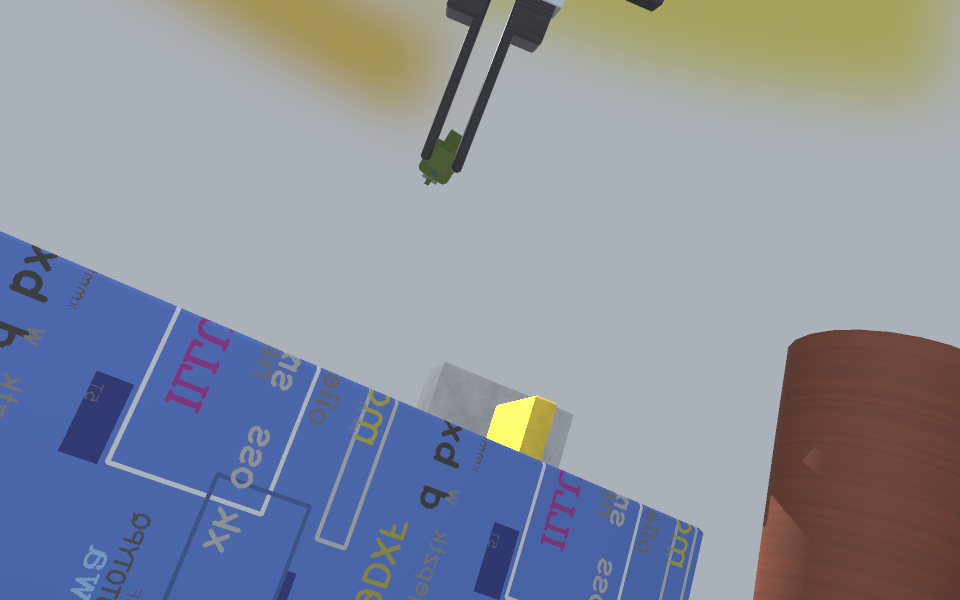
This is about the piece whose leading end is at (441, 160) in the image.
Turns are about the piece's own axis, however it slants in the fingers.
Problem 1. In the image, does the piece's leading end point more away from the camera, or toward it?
toward

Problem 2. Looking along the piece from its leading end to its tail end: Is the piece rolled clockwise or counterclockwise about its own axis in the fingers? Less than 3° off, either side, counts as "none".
clockwise
